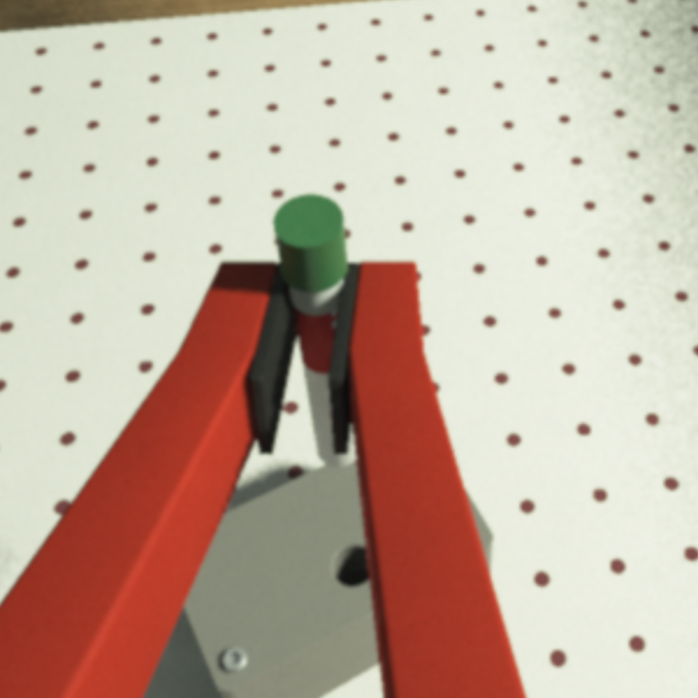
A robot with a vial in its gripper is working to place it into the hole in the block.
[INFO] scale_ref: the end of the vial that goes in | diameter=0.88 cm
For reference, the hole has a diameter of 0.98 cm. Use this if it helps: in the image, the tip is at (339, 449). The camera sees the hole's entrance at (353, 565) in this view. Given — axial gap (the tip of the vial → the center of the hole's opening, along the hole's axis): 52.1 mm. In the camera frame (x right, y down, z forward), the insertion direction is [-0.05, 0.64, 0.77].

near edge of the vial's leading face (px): (342, 466)
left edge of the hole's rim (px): (332, 570)
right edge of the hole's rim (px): (374, 560)
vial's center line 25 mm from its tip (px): (330, 383)
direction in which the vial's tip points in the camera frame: [-0.06, 0.65, 0.76]
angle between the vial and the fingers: 72 deg
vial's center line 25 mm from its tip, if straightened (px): (327, 384)
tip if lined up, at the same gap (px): (334, 462)
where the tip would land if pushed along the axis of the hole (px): (357, 553)
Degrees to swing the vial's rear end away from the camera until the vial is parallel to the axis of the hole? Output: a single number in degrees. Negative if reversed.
0
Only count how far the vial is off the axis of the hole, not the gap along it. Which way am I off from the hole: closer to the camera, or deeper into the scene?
Deeper into the scene.
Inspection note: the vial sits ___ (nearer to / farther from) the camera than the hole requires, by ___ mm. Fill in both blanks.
Farther from, 2.6 mm
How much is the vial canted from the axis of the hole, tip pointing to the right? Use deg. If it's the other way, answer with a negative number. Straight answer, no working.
-1
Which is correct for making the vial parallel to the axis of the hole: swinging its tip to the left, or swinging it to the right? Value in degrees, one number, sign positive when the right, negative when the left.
1
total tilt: 1 deg
